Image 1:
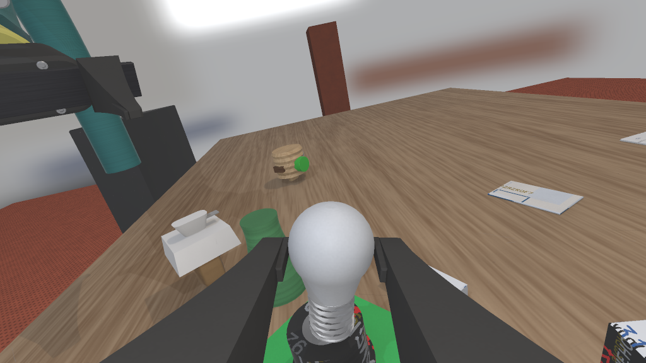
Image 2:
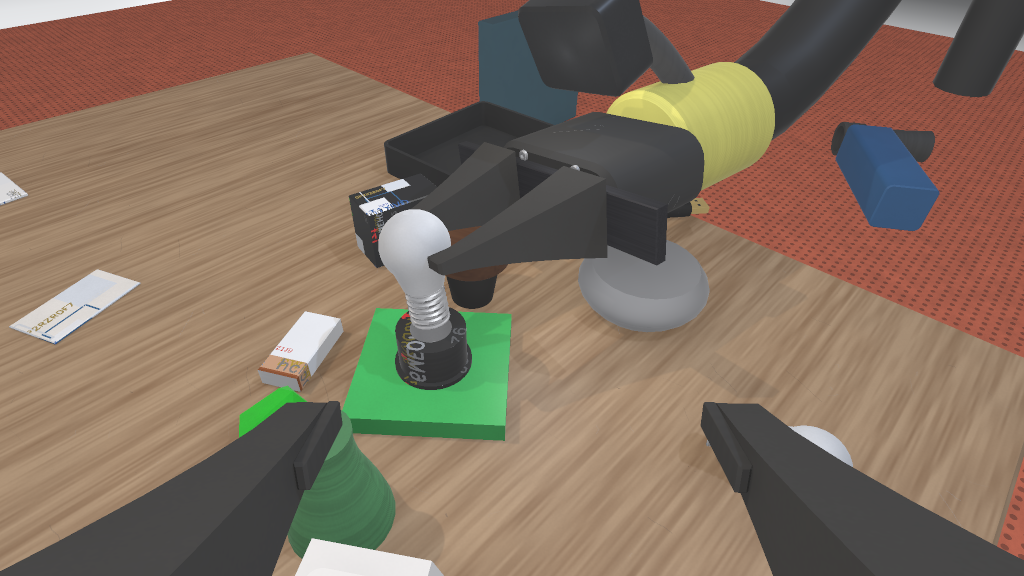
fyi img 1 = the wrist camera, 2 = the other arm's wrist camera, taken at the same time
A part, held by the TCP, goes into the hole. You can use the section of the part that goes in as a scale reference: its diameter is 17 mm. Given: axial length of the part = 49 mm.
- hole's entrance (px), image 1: (324, 324)
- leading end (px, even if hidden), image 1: (331, 324)
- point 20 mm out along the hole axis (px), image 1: (313, 283)
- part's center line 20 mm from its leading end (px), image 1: (331, 281)
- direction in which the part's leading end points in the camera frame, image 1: [0.01, 0.93, 0.36]
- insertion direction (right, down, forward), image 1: [0.20, 0.91, 0.36]
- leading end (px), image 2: (431, 319)
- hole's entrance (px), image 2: (430, 327)
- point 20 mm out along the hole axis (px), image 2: (427, 291)
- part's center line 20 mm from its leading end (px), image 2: (422, 278)
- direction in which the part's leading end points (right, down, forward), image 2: [0.11, 0.84, 0.52]
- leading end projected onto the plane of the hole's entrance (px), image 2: (431, 321)
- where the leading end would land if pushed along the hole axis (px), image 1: (332, 327)
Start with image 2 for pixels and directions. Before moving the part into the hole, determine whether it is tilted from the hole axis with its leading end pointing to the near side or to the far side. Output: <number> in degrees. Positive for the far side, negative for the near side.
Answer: -9
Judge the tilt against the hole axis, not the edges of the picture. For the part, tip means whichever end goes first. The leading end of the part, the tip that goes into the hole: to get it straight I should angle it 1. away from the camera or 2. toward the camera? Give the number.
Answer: 1
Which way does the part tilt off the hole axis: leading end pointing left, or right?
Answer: right
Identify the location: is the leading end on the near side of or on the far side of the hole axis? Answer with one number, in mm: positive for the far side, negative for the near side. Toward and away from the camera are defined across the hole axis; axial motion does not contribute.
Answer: +4
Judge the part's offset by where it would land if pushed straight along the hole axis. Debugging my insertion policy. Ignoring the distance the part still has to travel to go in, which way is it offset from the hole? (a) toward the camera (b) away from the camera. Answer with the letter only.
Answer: b
